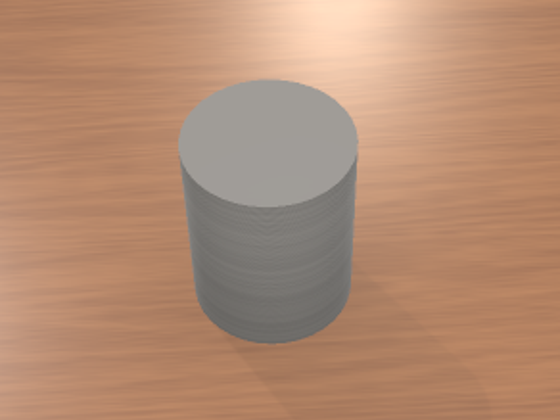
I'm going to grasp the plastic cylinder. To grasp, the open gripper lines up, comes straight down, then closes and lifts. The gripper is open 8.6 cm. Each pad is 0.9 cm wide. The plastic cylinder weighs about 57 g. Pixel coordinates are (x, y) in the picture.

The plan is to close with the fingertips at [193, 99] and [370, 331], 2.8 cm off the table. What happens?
It's held firmly, and lifts cleanly.
